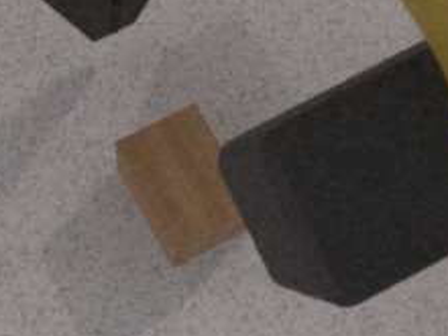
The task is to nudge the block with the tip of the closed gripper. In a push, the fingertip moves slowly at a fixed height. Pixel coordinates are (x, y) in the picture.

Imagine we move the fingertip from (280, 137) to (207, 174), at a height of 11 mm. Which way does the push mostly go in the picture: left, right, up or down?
left

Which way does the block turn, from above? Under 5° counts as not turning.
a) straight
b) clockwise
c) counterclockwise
a
